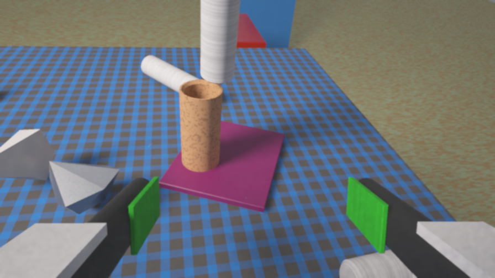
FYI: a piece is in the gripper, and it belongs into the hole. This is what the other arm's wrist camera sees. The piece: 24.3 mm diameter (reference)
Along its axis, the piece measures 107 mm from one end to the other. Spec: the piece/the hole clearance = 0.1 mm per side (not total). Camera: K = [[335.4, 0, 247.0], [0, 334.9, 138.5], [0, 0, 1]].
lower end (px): (217, 75)
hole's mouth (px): (201, 89)
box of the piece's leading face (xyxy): [203, 68, 231, 83]
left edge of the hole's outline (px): (183, 88)
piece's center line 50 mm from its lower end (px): (220, 8)
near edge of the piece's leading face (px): (217, 83)
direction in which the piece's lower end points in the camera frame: [-0.10, 0.72, 0.69]
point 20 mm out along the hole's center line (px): (201, 63)
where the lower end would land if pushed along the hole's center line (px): (216, 85)

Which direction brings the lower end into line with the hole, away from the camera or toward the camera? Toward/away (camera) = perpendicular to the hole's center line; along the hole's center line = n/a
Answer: toward

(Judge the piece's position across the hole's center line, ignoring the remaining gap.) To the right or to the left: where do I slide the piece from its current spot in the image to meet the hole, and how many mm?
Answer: To the left, 11.6 mm

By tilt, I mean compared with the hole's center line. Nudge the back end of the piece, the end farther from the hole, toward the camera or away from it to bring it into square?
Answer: Away from it
